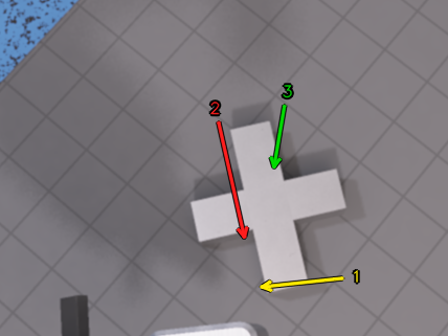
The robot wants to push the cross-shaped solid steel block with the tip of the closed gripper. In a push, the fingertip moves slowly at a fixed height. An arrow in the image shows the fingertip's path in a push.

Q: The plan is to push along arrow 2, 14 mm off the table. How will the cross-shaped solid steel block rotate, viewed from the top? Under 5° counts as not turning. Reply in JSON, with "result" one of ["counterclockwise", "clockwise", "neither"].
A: {"result": "counterclockwise"}
